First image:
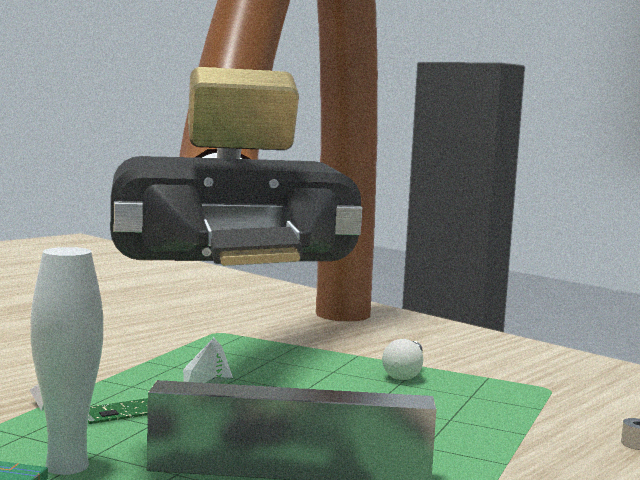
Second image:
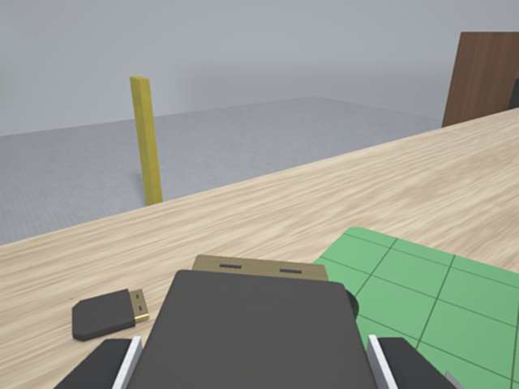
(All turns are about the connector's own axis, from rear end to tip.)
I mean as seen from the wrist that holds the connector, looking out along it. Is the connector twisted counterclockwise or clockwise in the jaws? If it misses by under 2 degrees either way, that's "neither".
Clockwise
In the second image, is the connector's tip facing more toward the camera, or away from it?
Away
